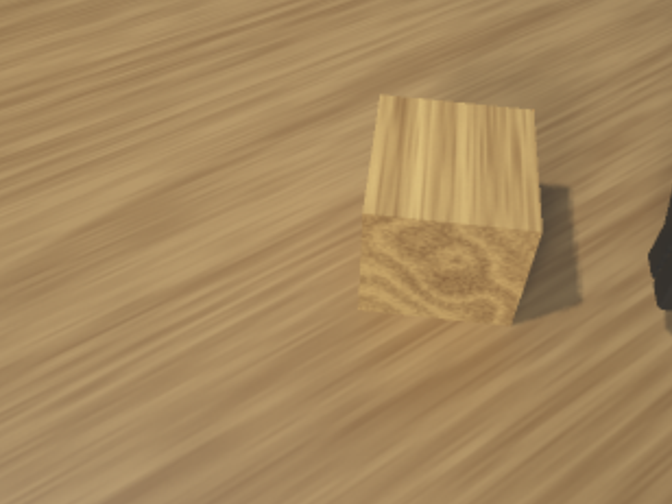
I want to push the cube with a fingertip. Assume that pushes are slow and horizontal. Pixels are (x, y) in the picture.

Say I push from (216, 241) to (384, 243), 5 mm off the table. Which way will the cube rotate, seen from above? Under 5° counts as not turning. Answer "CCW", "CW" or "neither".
neither
